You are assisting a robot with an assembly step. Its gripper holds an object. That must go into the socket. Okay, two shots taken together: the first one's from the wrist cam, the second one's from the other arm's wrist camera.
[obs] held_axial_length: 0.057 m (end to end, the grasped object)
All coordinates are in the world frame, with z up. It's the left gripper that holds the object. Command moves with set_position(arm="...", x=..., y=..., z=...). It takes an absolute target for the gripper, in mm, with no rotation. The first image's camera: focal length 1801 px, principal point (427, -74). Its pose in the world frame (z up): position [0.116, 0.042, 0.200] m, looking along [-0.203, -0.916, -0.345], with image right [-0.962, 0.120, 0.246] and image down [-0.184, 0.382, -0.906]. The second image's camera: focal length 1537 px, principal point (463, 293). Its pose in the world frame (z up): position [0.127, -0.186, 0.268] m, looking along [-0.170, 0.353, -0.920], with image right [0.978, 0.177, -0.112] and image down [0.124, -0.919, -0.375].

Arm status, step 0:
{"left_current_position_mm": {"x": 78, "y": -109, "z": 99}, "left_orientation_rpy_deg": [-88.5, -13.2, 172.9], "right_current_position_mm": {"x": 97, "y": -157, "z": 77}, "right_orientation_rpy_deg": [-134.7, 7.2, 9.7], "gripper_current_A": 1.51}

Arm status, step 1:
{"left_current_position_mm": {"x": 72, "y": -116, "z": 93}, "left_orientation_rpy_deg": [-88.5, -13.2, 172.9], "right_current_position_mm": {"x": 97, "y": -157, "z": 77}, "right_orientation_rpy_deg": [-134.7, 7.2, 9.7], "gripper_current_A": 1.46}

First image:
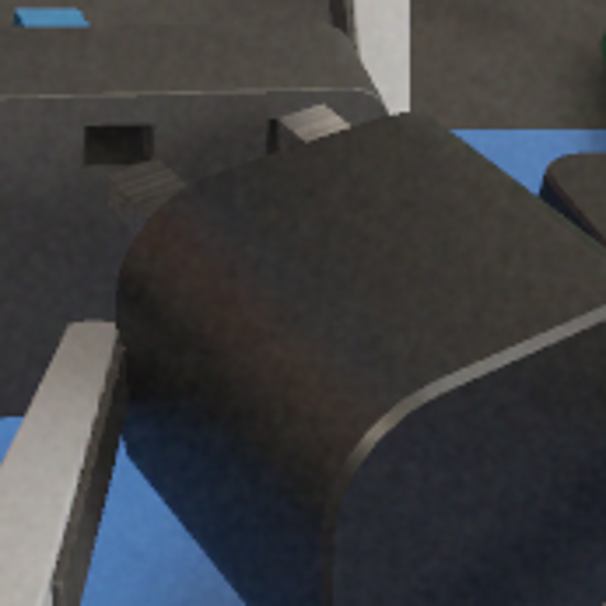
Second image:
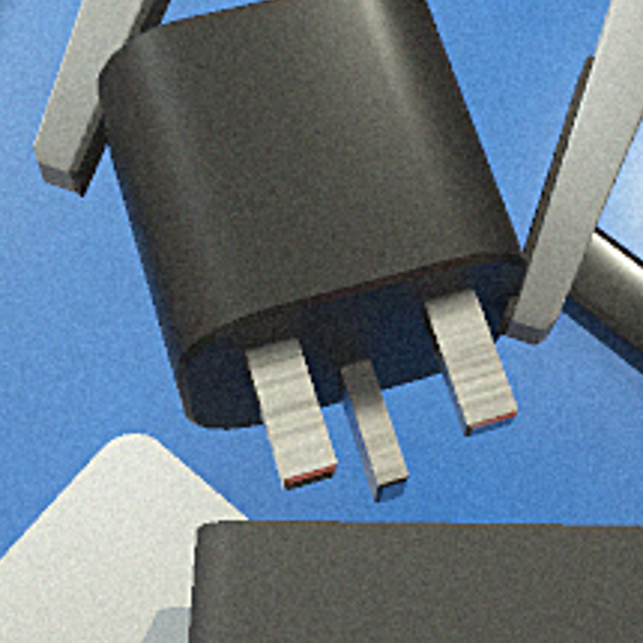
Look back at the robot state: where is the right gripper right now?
{"x": 97, "y": -157, "z": 77}
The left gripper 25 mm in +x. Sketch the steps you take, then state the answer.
Now at {"x": 72, "y": -116, "z": 93}
Move by {"x": 25, "y": 0, "z": 0}
x: 72 + 25 = 97
y: -116 + 0 = -116
z: 93 + 0 = 93
=> set_position(arm="left", x=97, y=-116, z=93)
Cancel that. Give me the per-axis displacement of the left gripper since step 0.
{"x": -6, "y": -7, "z": -6}
